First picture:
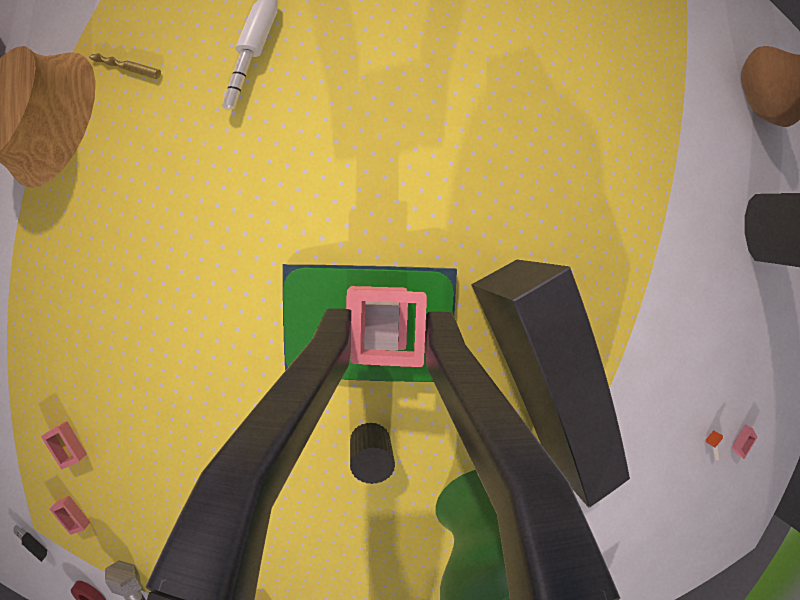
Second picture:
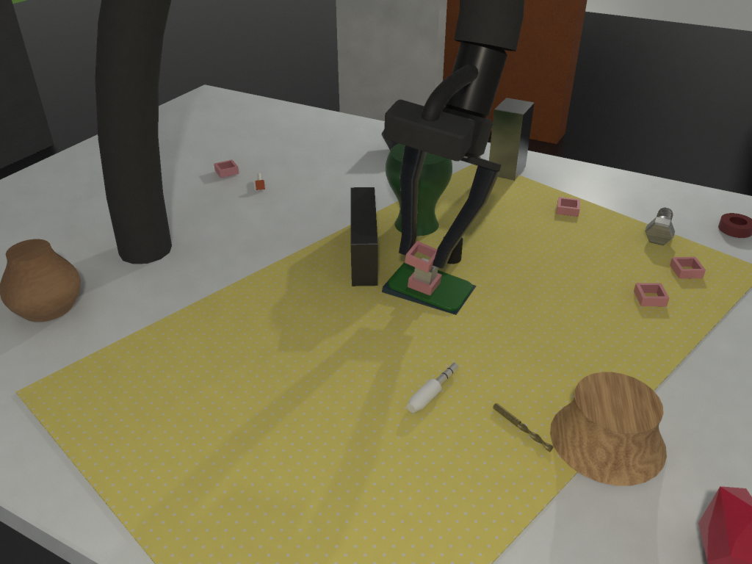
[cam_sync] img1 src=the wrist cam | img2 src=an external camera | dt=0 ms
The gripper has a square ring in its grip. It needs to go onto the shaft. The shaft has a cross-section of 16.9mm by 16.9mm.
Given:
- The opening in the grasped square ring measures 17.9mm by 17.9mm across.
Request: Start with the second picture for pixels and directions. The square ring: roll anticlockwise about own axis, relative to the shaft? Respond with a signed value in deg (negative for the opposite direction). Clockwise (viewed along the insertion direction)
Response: 0
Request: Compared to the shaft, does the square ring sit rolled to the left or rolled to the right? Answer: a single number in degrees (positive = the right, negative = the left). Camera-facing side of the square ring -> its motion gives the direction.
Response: 0
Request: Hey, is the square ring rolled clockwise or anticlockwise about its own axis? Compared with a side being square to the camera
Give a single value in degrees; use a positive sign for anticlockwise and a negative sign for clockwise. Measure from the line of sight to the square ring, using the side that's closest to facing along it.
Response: -18
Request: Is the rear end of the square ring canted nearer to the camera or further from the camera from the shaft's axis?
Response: Nearer
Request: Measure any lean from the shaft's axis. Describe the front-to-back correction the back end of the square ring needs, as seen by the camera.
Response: Leaning away from the camera
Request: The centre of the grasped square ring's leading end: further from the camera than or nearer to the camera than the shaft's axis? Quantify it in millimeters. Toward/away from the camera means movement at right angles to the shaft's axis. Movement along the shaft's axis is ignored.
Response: 0.0 mm
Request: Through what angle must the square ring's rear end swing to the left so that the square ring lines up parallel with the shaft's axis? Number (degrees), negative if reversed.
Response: 3
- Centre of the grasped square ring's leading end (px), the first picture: (390, 325)
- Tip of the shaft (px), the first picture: (375, 327)
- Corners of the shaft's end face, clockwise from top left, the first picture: (352, 304), (399, 305), (397, 350), (352, 349)
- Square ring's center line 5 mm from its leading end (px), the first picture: (388, 327)
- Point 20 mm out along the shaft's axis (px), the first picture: (372, 341)
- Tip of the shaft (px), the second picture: (427, 265)
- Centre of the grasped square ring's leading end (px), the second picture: (421, 260)
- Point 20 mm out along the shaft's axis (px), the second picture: (429, 247)
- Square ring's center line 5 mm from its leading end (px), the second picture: (422, 256)
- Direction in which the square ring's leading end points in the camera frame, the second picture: [-0.11, 0.71, 0.69]
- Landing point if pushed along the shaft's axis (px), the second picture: (421, 264)
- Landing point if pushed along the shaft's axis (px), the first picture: (390, 322)
